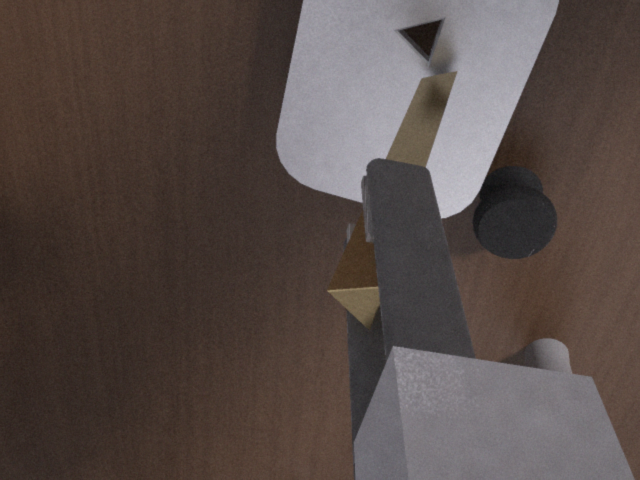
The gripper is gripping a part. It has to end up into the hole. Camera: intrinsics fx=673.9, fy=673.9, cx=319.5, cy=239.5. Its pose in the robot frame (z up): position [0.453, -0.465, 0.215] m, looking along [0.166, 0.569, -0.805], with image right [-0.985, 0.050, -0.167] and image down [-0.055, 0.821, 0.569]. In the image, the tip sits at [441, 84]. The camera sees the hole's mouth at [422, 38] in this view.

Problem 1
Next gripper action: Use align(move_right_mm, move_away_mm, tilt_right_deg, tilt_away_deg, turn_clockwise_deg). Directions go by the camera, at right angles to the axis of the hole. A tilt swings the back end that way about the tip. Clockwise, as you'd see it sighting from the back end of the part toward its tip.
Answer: align(-5.5, -9.6, 6, 1, 0)
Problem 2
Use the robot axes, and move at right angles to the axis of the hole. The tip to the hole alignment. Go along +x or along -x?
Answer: +x
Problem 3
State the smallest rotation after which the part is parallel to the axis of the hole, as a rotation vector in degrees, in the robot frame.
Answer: [-1, -6, 0]
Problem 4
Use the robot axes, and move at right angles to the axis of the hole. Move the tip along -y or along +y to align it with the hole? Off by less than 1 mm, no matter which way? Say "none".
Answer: -y
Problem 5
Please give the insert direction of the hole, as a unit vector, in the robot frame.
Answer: [0.00, 0.00, -1.00]
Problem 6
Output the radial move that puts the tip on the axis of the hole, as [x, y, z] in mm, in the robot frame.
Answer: [5.1, -9.8, 0.0]
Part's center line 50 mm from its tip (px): [405, 181]
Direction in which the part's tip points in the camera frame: [0.28, -0.54, 0.80]
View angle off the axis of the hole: 18°
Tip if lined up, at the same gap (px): [421, 44]
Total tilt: 6°
